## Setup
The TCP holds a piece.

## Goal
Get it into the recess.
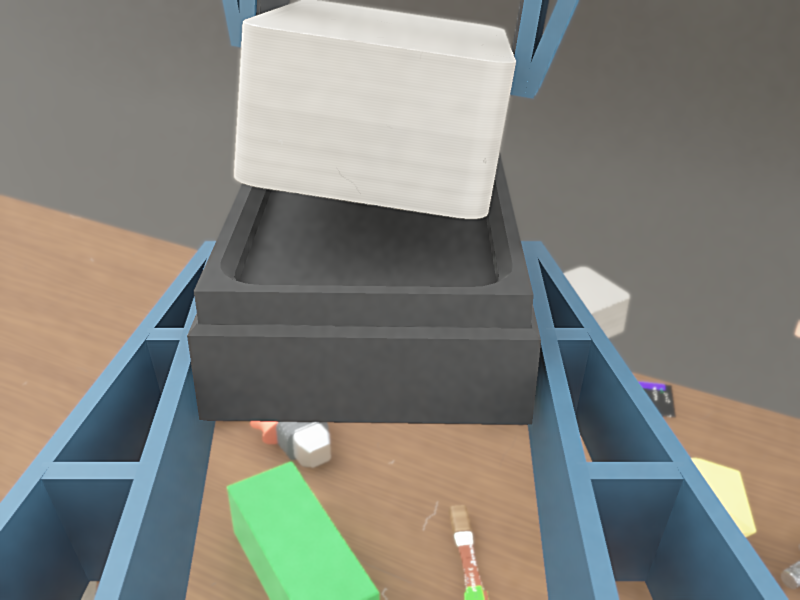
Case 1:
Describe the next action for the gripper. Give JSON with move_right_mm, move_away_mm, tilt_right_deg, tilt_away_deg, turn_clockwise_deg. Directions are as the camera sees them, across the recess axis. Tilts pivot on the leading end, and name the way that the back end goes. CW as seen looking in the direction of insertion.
{"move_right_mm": -0.7, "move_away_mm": -5.6, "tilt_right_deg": -8, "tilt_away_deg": -7, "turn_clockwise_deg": -4}

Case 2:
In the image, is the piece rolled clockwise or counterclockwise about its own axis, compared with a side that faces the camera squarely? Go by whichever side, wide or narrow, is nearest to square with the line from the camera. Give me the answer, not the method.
clockwise

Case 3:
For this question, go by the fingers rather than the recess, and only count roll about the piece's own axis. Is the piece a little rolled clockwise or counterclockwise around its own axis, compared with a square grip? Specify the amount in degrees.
counterclockwise, 9.0°

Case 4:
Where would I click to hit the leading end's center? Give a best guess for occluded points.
(376, 159)

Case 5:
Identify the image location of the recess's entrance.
(372, 202)

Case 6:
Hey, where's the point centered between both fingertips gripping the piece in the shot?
(387, 66)

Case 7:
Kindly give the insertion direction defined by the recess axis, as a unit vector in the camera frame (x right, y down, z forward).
[0.00, 0.86, 0.51]

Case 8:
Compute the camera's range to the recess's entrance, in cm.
15.5 cm

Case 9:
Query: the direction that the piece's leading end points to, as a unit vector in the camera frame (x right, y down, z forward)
[-0.13, 0.91, 0.40]

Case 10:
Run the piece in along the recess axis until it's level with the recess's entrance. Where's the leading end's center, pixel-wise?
(376, 189)

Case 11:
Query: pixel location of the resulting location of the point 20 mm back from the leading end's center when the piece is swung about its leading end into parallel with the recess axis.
(374, 48)
